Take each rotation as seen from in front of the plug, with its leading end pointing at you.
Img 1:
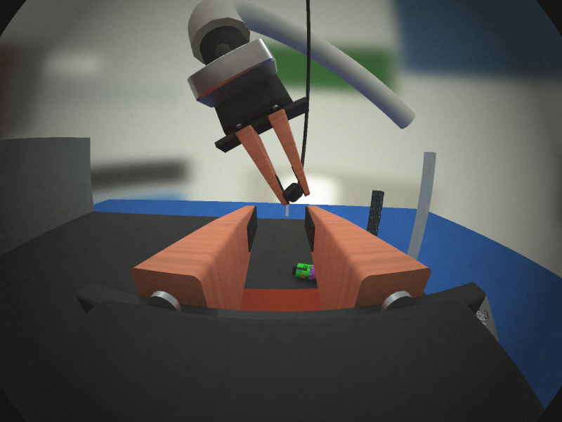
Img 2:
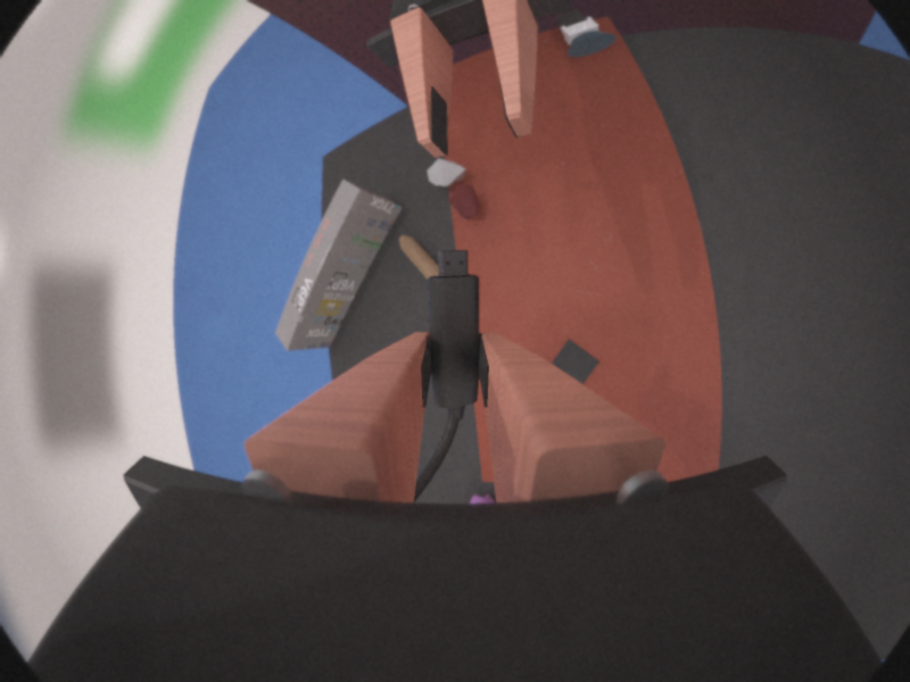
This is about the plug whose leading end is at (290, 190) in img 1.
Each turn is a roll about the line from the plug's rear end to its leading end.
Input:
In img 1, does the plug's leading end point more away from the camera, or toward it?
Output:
Toward

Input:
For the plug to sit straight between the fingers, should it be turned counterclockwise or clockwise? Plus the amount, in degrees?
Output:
Clockwise, 18°

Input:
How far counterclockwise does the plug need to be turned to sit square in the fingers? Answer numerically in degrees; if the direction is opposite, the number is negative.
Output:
-18
